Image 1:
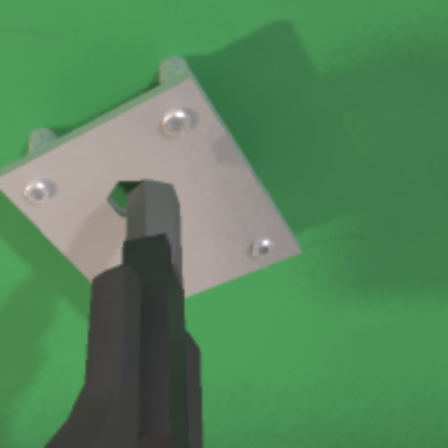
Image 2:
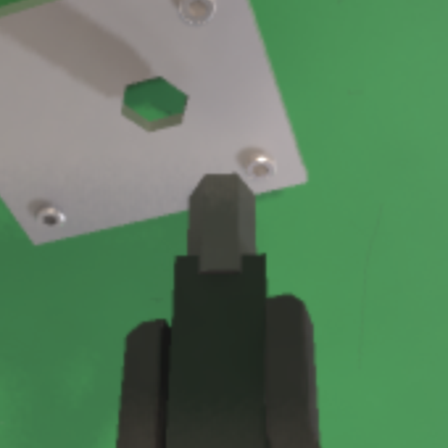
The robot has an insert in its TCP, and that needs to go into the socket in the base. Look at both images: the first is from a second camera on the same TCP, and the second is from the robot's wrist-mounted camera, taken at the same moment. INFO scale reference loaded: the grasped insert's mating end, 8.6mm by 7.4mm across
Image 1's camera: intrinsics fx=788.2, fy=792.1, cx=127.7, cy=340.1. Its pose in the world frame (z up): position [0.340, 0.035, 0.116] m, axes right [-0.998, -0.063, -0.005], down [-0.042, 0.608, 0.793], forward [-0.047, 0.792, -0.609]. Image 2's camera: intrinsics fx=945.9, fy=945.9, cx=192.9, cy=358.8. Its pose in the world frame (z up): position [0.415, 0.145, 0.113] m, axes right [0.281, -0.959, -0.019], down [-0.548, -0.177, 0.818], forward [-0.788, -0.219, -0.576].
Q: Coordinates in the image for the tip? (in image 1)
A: (153, 198)

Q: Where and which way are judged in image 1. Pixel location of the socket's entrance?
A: (133, 199)

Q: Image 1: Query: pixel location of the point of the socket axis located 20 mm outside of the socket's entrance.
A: (133, 286)

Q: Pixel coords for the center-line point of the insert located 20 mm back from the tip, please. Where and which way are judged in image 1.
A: (154, 297)

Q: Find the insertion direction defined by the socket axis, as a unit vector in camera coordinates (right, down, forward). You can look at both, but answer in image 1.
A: [0.00, -0.79, 0.61]

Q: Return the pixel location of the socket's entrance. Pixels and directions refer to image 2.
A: (154, 105)

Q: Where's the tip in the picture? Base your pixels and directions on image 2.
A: (222, 193)

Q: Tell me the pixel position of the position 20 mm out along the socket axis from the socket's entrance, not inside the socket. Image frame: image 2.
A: (147, 215)

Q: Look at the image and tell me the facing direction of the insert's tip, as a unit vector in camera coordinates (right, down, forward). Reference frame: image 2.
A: [0.02, -0.81, 0.59]

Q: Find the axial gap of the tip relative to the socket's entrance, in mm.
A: 10.9

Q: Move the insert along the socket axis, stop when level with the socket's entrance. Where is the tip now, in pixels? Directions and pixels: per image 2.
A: (222, 136)

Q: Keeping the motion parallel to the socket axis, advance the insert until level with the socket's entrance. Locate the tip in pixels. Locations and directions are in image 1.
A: (152, 152)

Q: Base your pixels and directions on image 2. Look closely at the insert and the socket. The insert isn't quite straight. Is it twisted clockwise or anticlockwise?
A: clockwise

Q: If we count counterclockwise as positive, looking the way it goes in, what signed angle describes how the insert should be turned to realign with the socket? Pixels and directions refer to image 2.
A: 16°

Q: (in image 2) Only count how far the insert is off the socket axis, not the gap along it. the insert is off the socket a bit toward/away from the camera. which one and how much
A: away, 5.0 mm

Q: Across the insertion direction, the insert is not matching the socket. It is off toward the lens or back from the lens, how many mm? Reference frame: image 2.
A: Back from the lens, 5.0 mm.

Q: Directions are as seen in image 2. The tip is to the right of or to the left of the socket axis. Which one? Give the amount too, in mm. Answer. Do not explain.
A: 9.2 mm right

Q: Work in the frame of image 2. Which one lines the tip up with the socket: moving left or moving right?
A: left

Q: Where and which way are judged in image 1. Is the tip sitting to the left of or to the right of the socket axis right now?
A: right

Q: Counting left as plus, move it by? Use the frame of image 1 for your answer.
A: 3.3 mm
